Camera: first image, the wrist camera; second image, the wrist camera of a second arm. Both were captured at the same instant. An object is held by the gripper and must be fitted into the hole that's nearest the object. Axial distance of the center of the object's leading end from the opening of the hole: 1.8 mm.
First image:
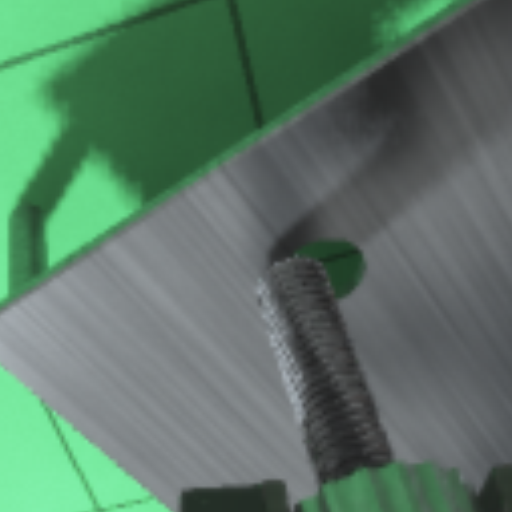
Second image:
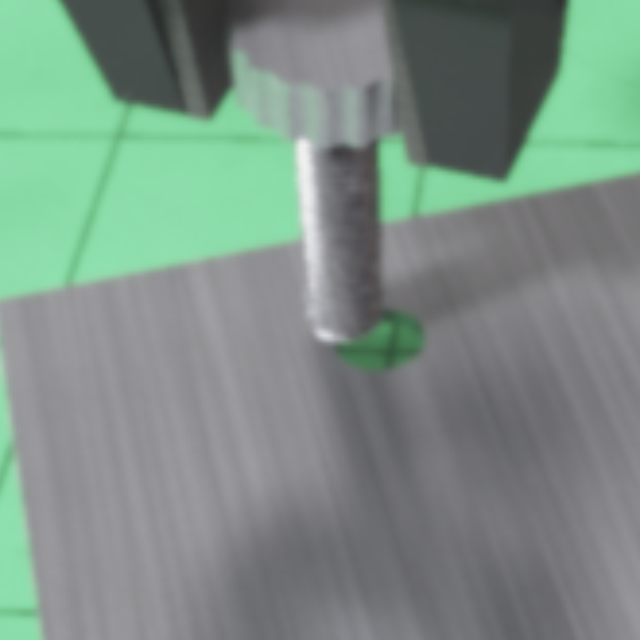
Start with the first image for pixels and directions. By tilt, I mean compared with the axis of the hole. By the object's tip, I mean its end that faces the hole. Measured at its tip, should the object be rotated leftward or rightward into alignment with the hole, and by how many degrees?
Rightward, 5°
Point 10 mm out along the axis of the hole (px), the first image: (338, 334)

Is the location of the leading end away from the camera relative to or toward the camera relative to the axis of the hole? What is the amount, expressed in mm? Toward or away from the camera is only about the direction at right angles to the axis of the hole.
1.7 mm toward

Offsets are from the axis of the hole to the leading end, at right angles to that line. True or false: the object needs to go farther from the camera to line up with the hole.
True

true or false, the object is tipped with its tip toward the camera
true
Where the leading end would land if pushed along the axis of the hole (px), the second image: (346, 327)
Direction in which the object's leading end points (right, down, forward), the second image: [-0.08, 0.66, 0.75]
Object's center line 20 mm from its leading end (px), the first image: (338, 421)
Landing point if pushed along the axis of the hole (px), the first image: (288, 271)
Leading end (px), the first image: (290, 281)
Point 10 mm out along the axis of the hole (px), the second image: (371, 264)
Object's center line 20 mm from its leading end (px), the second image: (339, 175)
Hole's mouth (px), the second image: (380, 339)
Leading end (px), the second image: (344, 315)
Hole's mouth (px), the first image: (323, 273)

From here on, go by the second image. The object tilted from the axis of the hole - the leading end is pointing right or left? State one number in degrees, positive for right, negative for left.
-3

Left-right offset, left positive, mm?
3.3 mm

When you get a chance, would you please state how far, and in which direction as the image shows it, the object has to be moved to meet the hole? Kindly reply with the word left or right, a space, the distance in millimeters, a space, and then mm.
right 3.3 mm
